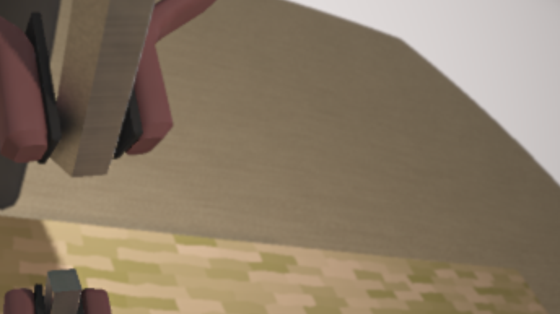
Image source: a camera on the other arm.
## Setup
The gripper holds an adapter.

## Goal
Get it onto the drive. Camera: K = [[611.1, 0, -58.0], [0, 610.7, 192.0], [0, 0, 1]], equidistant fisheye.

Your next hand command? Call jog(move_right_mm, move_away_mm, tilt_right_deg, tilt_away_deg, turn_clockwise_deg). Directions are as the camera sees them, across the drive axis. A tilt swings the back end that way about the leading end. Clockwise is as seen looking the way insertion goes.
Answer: jog(0.3, -1.8, -4, 13, 1)
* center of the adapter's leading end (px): (81,154)
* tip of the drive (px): (64,280)
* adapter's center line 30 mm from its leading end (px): (111,17)
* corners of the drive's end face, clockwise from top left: (47,270), (75,268), (82,289), (53,292)
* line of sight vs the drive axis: 45 degrees
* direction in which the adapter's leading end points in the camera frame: [0.01, 0.63, 0.78]
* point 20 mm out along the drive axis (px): (75,206)
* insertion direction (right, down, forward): [0.02, 0.79, 0.61]
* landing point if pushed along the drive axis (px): (64,274)
